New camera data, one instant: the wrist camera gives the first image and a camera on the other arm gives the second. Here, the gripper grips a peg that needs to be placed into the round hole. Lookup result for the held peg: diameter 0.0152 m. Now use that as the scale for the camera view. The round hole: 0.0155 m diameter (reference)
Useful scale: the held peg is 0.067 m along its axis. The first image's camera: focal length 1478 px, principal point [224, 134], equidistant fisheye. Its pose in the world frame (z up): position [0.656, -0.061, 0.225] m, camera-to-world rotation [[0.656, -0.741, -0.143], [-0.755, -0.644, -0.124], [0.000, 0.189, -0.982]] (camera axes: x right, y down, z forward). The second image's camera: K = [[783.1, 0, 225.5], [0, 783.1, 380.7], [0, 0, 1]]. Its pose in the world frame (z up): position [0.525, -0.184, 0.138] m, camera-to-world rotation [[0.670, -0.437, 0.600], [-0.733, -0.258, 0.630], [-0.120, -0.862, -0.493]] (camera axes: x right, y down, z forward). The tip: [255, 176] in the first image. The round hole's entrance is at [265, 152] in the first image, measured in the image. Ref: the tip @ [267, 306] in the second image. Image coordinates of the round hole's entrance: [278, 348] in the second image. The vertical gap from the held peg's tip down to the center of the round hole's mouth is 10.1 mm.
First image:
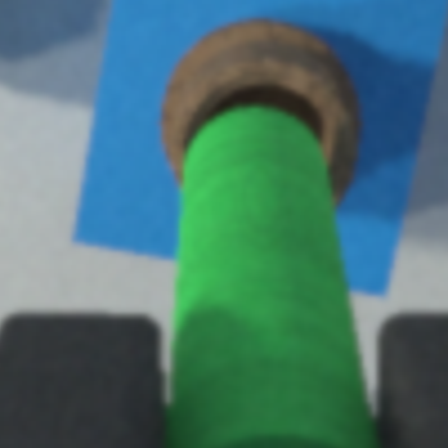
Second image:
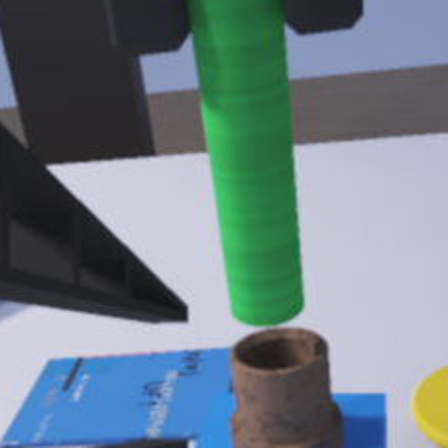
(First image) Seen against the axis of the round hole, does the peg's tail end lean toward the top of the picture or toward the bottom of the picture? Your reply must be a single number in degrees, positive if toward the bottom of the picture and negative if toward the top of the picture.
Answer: 7.9

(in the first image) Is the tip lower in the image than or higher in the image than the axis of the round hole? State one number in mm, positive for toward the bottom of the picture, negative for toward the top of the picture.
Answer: 0.5
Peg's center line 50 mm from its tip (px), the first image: [268, 408]
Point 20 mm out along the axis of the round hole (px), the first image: [270, 193]
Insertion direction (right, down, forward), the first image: [0.00, -0.19, 0.98]
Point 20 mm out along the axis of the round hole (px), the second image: [269, 259]
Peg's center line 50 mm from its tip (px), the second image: [240, 50]
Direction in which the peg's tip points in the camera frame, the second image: [0.12, 0.79, 0.61]
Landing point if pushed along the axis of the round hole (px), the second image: [271, 350]
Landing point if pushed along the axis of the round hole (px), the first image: [253, 156]
